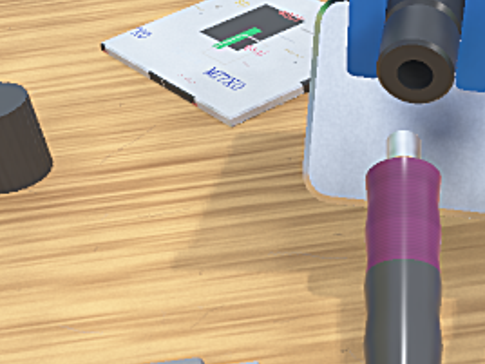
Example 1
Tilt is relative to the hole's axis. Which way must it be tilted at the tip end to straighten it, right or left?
right
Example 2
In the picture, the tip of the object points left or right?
left
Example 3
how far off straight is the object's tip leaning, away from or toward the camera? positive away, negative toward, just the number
-8°
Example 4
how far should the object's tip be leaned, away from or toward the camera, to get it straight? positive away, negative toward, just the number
+8°
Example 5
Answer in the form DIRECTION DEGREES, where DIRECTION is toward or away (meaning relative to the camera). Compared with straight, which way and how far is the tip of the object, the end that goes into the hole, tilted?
toward 8
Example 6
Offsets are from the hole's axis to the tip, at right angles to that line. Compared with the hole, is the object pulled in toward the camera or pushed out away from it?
Pulled in
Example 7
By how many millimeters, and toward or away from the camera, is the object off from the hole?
2.2 mm toward the camera.
